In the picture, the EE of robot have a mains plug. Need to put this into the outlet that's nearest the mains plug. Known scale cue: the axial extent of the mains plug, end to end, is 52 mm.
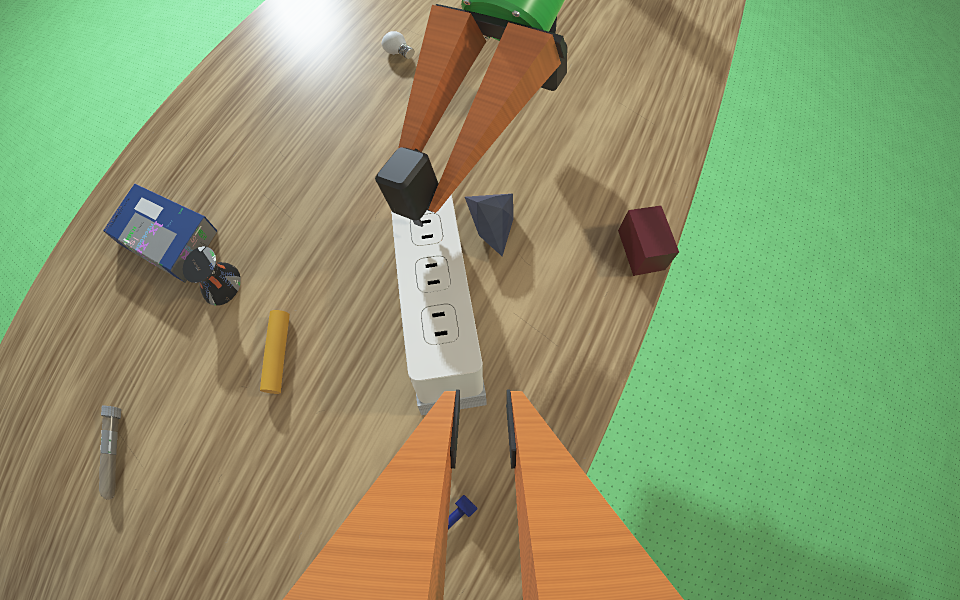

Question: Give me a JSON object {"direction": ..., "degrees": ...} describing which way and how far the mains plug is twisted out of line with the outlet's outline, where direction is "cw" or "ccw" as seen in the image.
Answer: {"direction": "cw", "degrees": 40}
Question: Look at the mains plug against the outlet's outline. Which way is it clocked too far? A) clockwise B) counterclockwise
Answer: A
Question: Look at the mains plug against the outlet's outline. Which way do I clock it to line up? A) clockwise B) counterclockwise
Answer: B
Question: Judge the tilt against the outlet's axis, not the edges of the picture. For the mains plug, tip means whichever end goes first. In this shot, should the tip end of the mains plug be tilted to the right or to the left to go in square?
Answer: It should be tilted to the left.
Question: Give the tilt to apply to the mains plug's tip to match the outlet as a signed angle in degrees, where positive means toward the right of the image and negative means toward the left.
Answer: -9°
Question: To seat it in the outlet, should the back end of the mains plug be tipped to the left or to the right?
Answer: right
